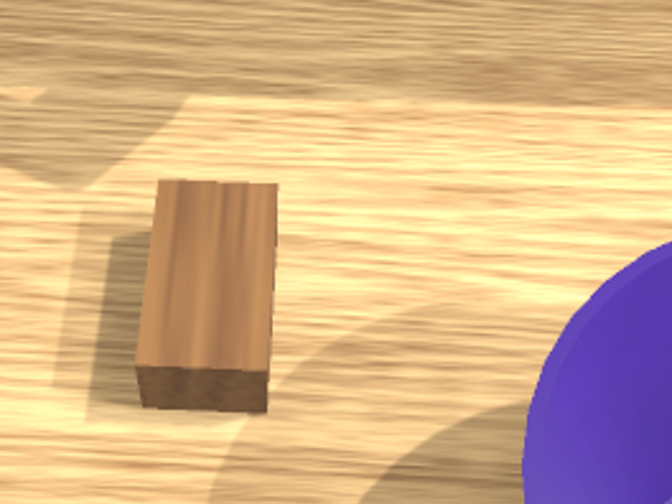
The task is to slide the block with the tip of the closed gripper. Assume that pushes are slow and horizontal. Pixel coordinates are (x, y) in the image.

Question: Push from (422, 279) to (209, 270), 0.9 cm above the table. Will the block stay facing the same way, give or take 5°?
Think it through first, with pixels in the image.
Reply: In the image, it goes mostly left.
The center of mass is at (211, 294). Projected to the push's height, it's at (212, 299).
The push's line passes above the center of mass.
Pushing left, above the center of mass, turns it counterclockwise.
Answer: No
